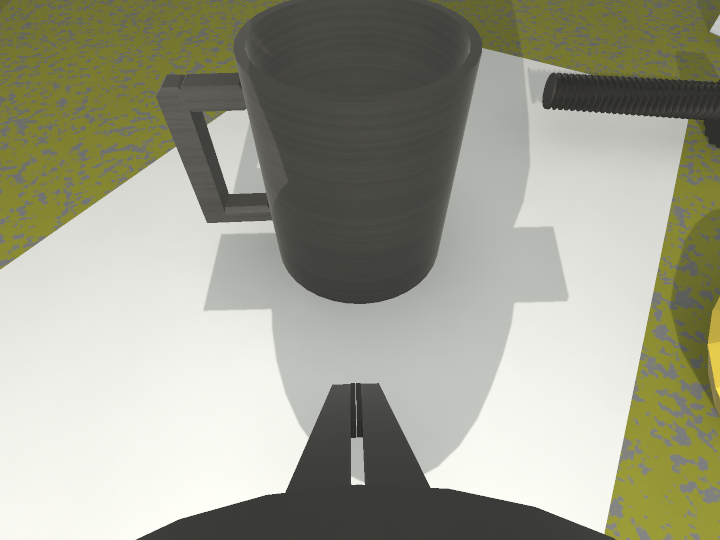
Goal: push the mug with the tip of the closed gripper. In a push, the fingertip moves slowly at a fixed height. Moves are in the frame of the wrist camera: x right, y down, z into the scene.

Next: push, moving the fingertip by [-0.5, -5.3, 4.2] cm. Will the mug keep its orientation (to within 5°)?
Yes

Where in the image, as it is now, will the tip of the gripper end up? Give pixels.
[344, 242]
